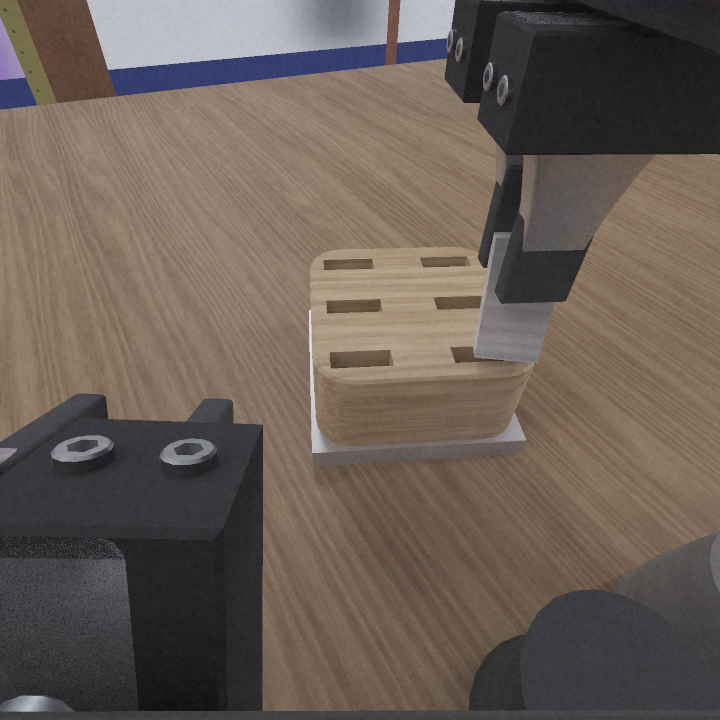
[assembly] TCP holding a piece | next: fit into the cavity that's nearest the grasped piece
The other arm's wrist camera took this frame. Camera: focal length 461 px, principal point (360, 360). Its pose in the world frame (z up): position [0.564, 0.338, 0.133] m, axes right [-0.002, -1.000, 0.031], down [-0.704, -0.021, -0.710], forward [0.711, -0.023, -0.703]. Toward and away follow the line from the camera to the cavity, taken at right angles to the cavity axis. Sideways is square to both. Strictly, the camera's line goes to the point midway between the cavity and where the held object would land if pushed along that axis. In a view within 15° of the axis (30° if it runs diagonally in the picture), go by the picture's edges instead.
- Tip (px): (504, 355)
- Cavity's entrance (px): (482, 353)
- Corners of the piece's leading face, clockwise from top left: (472, 347), (533, 352), (537, 363), (474, 357)
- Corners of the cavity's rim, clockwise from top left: (450, 347), (508, 344), (515, 360), (455, 362)
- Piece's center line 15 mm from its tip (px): (514, 308)
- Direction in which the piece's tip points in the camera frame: [-0.02, 0.85, 0.53]
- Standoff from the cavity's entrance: 3 mm
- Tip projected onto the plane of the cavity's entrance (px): (502, 361)

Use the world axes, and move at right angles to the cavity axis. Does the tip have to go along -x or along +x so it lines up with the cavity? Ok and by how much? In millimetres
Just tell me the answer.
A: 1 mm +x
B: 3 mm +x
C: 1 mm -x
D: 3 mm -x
B

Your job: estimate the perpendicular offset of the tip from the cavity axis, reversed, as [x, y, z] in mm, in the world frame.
[3.2, 5.2, 0.0]

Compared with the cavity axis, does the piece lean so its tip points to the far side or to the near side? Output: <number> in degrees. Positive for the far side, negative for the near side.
-12

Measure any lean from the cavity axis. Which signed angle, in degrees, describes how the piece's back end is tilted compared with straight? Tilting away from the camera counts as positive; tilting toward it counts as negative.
+12°

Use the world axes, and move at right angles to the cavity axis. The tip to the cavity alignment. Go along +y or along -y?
+y

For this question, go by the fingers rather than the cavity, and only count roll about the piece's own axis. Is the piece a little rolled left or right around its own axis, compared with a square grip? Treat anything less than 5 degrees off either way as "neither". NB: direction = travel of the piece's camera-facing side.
Left

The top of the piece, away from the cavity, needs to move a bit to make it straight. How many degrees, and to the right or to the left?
5° to the right

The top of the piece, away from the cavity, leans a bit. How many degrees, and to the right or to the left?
5° to the left

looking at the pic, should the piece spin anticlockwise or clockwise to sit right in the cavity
anticlockwise

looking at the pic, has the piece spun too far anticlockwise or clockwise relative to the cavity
clockwise

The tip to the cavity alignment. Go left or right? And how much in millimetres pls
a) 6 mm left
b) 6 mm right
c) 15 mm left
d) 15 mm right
a

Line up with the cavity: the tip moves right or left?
Left
